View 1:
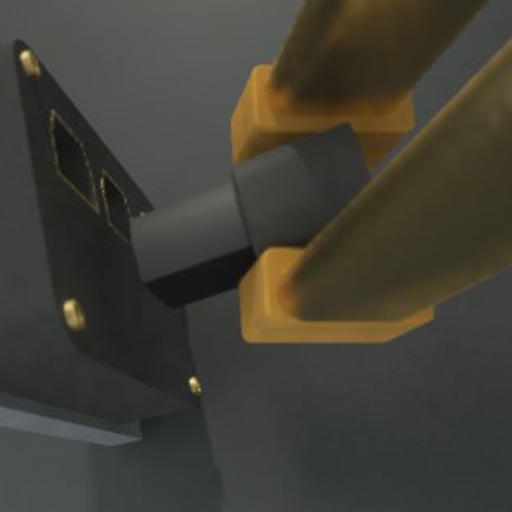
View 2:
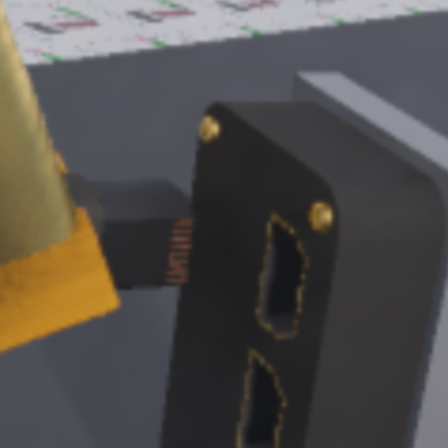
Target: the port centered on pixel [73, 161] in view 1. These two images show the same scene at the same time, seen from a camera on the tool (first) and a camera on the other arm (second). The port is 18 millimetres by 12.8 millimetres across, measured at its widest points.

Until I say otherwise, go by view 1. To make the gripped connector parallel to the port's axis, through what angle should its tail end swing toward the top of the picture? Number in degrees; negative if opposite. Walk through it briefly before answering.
Tip at (147, 264)
30 mm back along its center line: (331, 199)
If it were straight, that would be at (334, 207)
The difference has a component of 8.1 px toward the top of the picture
At about 6.55 px/mm, that's 8.1 / 6.55 = 1.2 mm
Its tail end leans asin(1.2 / 30) = 2° that way, so its tip points toward the bottom of the picture
So: -2

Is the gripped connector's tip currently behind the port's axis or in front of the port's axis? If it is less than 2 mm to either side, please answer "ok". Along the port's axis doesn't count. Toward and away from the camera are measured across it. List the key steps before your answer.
View 1: tip at (147, 264), port at (73, 161)
View 2: tip at (176, 237), port at (281, 282)
Let g be the gap along the axis, d the offset away from view 1's camera, and s the offset downward in view 1
s ≈ 20.9 mm
In view 1 it looks 5.9 mm out along the axis: 0.96 g + 0.26 d - 0.02 s = 5.9
In view 2 it looks -8.5 mm across the axis (down is positive): 1.0 d + 0.05 s = -8.5
Solving: g = 9.2 mm, d = -9.5 mm
So: In front

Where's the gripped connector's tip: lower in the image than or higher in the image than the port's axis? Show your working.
Tip at (147, 264), port at (73, 161)
Gap along the axis ≈ 9.2 mm
Pushed straight in, it lands at (97, 280)
Its miss has a component of 120.3 px toward the bottom of the picture
Scale that way ≈ 5.77 px/mm
Offset = 120.3 / 5.77 = 20.8 mm
So: Lower

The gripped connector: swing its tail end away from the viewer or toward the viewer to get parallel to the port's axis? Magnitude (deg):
Toward, 1 degree

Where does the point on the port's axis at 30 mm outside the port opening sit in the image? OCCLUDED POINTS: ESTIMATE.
(239, 98)

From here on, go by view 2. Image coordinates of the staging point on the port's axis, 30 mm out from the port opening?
(110, 290)

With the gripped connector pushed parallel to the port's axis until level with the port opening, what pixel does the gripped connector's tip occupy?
(224, 235)

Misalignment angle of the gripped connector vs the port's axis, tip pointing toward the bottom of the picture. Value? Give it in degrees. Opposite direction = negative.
-1

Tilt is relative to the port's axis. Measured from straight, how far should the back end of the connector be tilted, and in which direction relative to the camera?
2°, away from the camera

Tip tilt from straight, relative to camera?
2° away from the camera.
